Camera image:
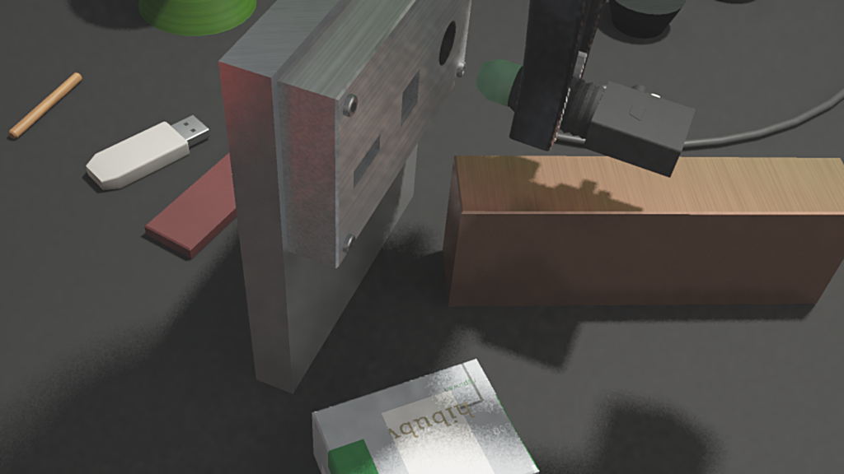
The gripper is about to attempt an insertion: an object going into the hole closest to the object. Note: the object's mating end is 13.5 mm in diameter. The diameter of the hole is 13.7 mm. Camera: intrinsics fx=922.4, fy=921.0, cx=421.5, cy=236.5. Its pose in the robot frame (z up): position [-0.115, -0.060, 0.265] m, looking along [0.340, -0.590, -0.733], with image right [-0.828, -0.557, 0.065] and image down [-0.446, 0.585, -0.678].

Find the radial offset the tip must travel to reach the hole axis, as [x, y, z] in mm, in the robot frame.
[-0.1, 0.4, 8.3]
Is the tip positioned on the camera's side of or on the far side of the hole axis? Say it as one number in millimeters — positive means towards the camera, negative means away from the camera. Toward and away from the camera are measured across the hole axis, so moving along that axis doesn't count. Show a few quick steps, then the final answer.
Tip at (480, 74), hole at (447, 43)
Gap along the axis ≈ 11.8 mm
Pushed straight in, it lands at (445, 64)
Its miss has a component of 4.2 px away from the camera
Scale that way ≈ 0.78 px/mm
Offset = 4.2 / 0.78 = 5.4 mm
=> -5.4
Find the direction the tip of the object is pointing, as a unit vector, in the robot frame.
[0.98, 0.20, 0.04]
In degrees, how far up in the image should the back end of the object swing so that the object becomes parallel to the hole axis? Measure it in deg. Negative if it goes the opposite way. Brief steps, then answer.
Tip at (480, 74)
50 mm back along its center line: (631, 126)
If it were straight, that would be at (633, 120)
The difference has a component of 5.6 px down in the image
At about 3.31 px/mm, that's 5.6 / 3.31 = 1.7 mm
Its back end leans asin(1.7 / 50) = 2° that way, so its tip points up in the image
=> 2
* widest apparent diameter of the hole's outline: 45 px
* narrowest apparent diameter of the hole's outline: 11 px
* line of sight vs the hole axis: 76°
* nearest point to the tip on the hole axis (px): (483, 53)
